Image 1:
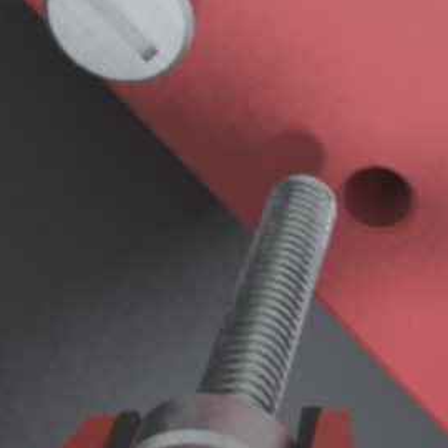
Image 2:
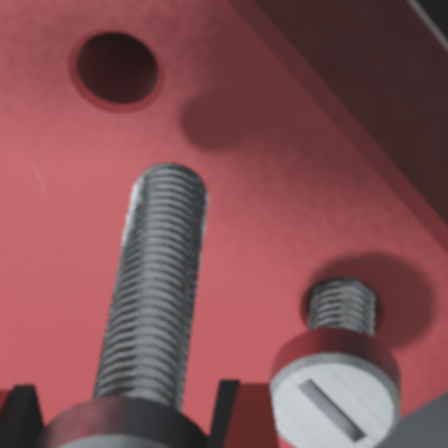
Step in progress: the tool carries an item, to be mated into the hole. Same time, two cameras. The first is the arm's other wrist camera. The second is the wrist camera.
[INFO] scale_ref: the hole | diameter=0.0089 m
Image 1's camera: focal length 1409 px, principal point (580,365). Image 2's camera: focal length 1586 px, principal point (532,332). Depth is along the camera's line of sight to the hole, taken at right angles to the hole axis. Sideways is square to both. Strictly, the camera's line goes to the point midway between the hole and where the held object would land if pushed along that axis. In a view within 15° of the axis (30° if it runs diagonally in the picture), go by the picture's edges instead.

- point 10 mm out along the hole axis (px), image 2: (100,115)

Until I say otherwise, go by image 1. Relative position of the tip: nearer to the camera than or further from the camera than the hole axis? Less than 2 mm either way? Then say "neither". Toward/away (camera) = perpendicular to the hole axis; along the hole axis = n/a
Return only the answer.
nearer

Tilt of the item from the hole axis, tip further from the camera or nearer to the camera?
nearer

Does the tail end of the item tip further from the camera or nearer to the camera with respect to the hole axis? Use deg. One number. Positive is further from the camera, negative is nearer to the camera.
+2
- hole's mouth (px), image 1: (376,200)
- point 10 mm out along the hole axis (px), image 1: (370,241)
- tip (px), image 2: (171,193)
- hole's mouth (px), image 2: (116,71)
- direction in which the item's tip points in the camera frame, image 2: [-0.10, -0.57, 0.81]
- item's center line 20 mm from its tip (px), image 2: (154,298)
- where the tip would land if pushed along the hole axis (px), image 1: (316,148)
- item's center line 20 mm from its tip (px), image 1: (271,300)
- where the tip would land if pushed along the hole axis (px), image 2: (188,131)
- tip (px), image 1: (304,202)

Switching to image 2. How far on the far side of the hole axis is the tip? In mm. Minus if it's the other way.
+4.3

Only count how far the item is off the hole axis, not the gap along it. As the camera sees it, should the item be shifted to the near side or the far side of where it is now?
the near side

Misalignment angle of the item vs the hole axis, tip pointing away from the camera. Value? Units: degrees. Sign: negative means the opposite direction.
+2

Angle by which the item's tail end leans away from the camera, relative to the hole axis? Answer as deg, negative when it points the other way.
-2
